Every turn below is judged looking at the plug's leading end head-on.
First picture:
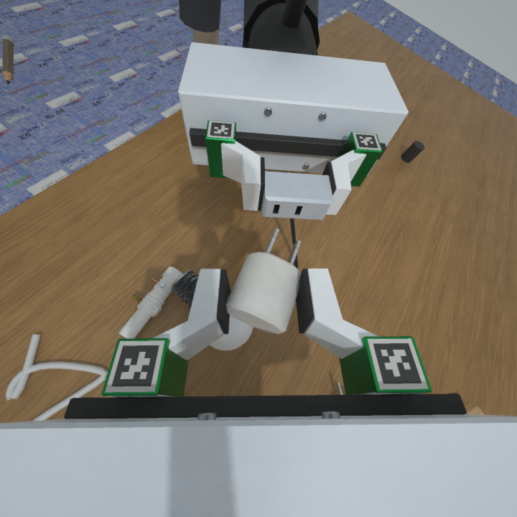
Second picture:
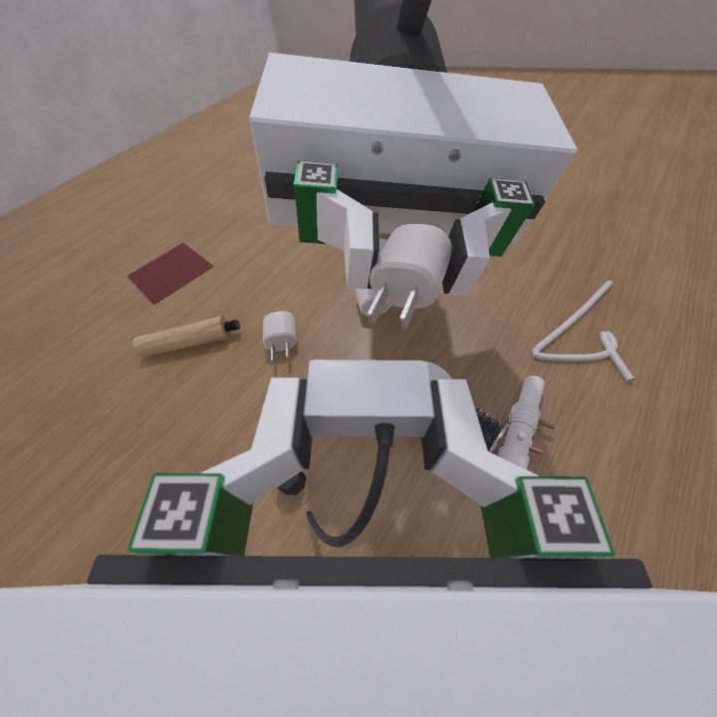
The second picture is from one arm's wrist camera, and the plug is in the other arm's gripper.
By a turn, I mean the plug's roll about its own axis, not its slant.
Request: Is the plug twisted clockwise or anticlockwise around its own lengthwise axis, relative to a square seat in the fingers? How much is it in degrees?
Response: 19° anticlockwise
